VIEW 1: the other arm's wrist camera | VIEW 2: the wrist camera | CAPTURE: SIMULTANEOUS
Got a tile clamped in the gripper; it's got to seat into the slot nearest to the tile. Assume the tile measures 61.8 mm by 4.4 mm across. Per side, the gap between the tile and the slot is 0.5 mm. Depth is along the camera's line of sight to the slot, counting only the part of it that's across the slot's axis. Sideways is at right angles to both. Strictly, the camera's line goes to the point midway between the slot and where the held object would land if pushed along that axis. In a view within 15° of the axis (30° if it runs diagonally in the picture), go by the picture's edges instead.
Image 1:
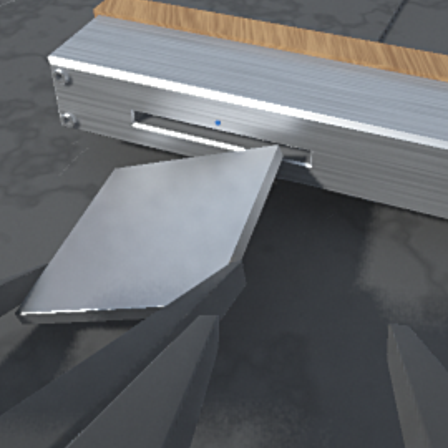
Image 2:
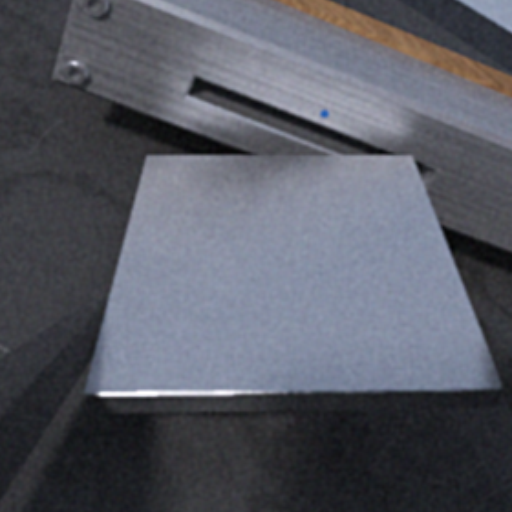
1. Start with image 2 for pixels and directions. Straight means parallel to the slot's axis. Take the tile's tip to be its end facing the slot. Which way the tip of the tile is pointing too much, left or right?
It points too much to the left.

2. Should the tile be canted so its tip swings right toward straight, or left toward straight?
Right

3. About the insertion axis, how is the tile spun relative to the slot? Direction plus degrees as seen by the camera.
CCW 21°

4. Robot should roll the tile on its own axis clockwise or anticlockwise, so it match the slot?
clockwise

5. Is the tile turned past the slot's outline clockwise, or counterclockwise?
counterclockwise

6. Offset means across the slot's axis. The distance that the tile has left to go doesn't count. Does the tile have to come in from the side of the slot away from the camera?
Yes

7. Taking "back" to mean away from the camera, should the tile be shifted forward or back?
forward

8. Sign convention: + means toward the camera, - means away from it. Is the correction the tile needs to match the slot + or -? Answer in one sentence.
The correction is +.

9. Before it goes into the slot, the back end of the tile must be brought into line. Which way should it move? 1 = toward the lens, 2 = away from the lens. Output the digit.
1

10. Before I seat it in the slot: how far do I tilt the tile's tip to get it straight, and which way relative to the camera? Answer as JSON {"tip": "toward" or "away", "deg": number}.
{"tip": "away", "deg": 2}

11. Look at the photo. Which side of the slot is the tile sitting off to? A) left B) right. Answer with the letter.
A
